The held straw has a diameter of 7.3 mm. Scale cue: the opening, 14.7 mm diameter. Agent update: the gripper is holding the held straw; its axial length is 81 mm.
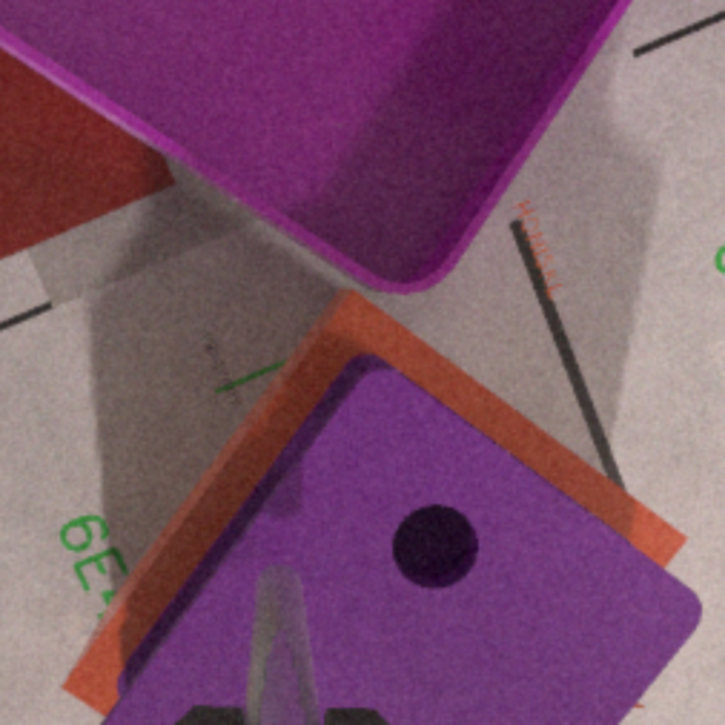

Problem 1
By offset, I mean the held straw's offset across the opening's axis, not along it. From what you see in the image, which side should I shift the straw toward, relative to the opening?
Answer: The right
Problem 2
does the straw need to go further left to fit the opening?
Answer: no
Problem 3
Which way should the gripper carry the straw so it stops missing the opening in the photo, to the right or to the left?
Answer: It should carry it to the right.
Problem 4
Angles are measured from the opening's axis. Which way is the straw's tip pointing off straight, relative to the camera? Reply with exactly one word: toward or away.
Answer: away
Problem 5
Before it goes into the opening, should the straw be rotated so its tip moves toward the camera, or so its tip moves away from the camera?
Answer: It should be rotated so its tip moves toward the camera.
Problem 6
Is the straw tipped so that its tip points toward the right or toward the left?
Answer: Its tip points toward the left.
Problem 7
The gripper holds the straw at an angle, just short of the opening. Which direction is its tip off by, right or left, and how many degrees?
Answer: Left, 3 degrees
